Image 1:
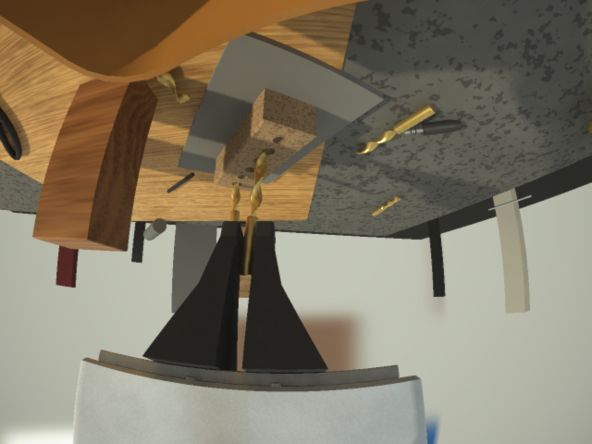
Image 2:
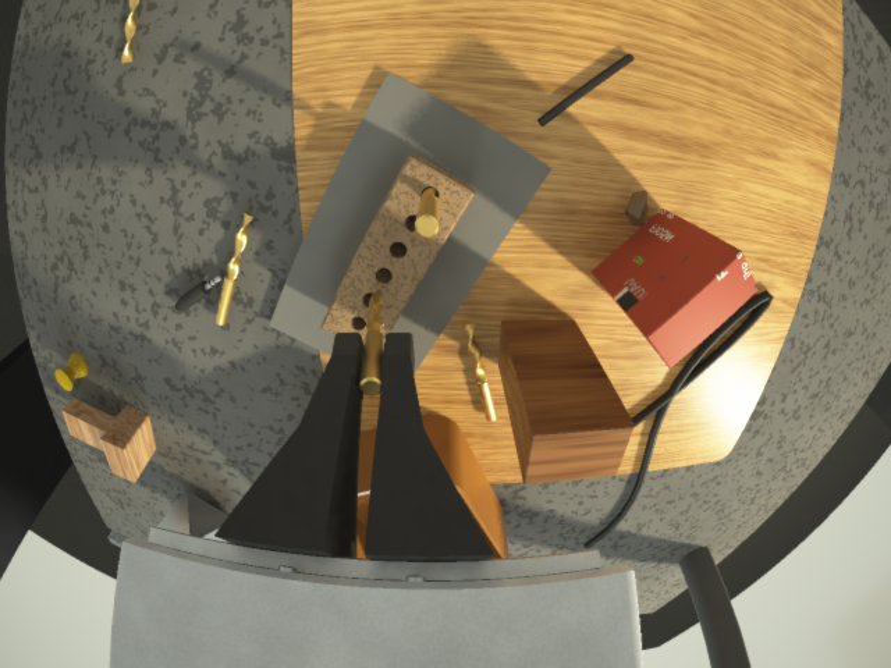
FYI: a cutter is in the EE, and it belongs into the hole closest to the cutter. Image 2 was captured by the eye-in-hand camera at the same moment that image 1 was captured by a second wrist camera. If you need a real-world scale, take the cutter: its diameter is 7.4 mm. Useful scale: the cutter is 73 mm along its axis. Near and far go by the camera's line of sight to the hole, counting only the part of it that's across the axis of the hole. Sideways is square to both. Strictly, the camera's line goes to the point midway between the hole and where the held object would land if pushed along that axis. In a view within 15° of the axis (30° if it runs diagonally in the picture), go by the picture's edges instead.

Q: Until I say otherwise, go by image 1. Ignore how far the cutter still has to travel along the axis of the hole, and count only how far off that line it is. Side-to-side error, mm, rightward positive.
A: -3.3 mm

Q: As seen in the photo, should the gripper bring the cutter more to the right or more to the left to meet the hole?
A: It should bring it more to the right.

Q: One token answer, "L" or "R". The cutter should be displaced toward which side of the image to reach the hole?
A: R

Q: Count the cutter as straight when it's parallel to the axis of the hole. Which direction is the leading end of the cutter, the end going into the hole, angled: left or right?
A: right

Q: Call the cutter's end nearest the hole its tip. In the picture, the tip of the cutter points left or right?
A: right

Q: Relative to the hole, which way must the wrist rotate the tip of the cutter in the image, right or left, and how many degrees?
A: Left, 6 degrees

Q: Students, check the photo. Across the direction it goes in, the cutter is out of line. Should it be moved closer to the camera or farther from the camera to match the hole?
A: Closer

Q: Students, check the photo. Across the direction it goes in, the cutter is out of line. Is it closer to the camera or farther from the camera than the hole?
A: Farther
